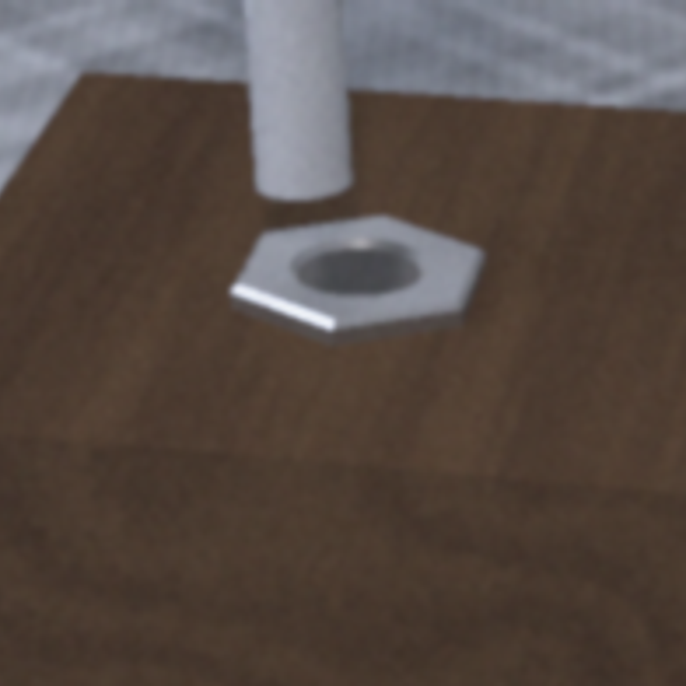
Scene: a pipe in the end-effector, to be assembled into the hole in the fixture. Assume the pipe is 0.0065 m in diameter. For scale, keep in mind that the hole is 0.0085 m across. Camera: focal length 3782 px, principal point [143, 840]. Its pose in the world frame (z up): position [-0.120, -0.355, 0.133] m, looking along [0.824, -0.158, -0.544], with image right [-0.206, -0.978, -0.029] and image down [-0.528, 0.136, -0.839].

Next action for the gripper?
Swing the pipe's upper end 3 deg right and 4 deg closer to the camera, pivoting on its tip. Shift the pipe 3.7 mm right and 2.6 mm closer to the camera. Then push it straight in.
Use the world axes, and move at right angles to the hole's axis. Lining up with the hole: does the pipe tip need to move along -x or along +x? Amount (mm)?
-x, 3.5 mm
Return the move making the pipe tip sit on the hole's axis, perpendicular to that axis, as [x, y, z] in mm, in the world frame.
[-3.5, -3.0, 0.0]
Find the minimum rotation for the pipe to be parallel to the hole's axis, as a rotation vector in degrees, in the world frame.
[2, -5, 0]
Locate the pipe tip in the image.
[303, 183]
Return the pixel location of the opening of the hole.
[359, 266]
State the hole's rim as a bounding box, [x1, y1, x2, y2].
[297, 241, 421, 293]
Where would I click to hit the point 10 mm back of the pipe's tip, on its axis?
[295, 40]
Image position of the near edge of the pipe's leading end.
[303, 199]
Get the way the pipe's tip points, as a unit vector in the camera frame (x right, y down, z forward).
[0.07, 0.88, 0.48]
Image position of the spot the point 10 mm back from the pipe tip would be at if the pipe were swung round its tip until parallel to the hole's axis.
[303, 43]
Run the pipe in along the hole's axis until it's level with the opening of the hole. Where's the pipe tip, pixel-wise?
[304, 251]
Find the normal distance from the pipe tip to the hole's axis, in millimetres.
4.6 mm
